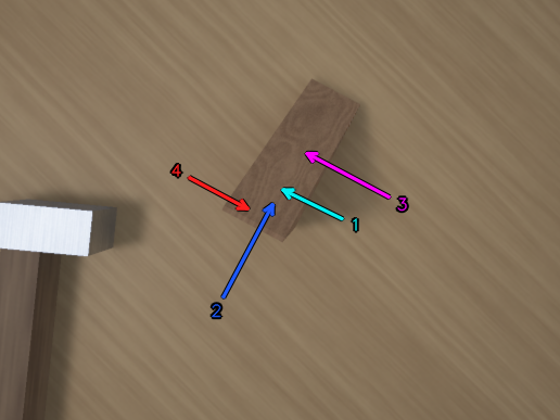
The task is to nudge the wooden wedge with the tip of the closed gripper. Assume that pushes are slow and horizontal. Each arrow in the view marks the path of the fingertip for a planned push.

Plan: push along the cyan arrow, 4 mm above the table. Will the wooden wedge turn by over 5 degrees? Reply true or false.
true
